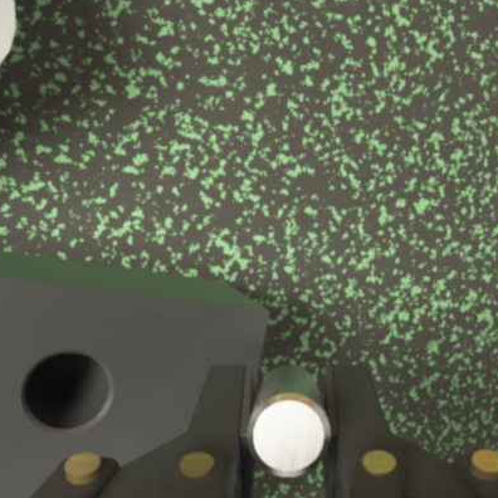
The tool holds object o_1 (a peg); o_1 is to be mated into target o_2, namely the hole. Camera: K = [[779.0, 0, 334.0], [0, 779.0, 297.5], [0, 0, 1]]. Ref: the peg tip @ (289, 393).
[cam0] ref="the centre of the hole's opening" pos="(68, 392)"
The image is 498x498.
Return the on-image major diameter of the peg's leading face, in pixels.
47
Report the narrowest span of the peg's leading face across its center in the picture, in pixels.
47
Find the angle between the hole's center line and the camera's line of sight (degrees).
20
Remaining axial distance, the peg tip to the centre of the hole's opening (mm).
3.5 mm
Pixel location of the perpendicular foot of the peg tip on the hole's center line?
(71, 398)
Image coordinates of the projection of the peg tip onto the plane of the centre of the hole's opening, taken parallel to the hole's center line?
(282, 388)
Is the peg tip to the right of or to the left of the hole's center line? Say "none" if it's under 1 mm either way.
Right
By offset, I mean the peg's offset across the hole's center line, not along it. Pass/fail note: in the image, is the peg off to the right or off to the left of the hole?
Off to the right
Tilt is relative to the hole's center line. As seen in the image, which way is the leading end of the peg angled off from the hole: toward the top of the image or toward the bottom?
bottom
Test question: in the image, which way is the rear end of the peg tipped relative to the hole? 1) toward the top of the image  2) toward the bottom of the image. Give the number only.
1
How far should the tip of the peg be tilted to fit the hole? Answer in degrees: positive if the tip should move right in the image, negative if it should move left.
-22°
